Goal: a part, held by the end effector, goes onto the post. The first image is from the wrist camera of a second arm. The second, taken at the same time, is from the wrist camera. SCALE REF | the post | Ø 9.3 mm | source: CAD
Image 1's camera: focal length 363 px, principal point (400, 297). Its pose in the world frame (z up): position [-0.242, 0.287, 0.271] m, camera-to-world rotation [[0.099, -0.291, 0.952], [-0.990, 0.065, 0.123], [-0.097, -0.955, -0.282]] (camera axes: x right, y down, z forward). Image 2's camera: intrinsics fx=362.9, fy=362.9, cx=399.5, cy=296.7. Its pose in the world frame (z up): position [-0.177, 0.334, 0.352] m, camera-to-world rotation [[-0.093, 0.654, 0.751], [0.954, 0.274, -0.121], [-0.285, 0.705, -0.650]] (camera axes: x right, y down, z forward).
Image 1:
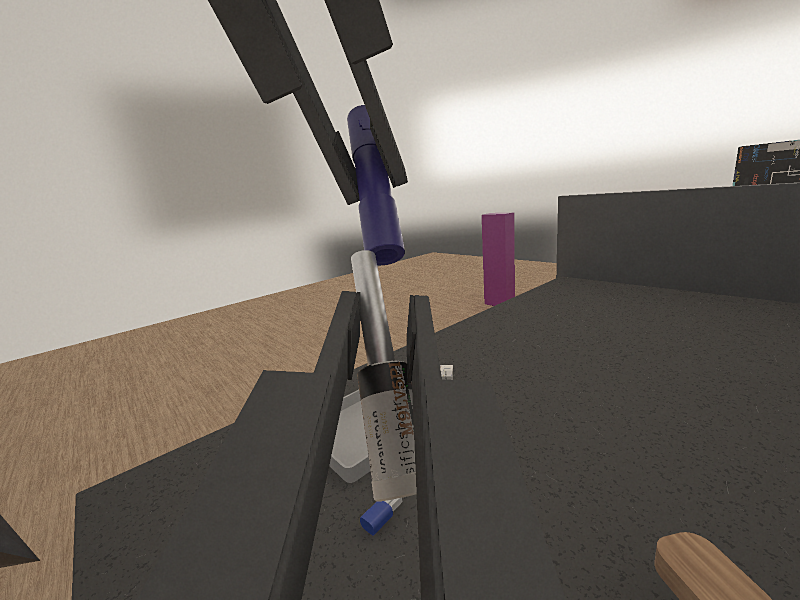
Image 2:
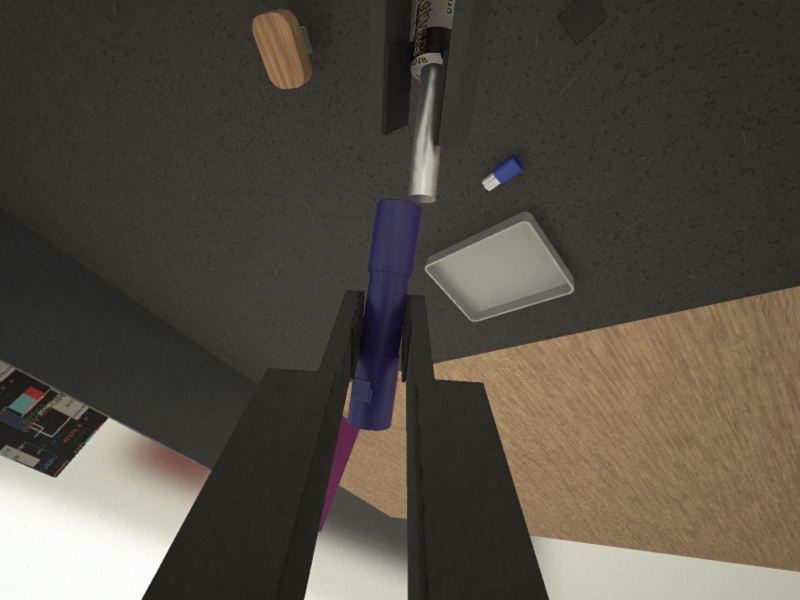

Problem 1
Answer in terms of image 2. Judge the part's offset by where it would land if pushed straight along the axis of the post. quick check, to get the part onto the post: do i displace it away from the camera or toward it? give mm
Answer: toward the camera, 5.9 mm
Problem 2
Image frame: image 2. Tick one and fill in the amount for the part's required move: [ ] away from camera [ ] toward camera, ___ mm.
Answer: Toward camera, 5.9 mm
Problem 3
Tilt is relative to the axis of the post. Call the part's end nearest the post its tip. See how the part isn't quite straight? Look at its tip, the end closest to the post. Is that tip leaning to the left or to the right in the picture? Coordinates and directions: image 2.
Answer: Right
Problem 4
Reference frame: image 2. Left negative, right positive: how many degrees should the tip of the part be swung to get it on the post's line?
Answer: -2°
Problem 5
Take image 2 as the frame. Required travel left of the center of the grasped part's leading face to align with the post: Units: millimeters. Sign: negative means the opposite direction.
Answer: -7.4
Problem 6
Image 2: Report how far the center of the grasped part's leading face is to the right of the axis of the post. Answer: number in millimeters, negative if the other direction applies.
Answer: -7.4
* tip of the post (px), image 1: (363, 257)
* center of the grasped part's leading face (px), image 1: (385, 255)
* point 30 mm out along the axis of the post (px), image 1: (352, 196)
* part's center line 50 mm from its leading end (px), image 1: (369, 160)
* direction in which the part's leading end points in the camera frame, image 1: [0.16, 0.90, -0.40]
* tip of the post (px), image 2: (421, 198)
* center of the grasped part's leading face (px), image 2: (399, 205)
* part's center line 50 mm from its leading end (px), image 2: (379, 347)
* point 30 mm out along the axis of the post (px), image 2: (413, 287)
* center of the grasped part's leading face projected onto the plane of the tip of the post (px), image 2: (400, 201)
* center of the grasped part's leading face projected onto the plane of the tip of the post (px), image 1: (385, 258)
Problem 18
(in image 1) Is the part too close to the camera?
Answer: No.
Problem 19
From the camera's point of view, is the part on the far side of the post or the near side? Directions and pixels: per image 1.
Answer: The far side
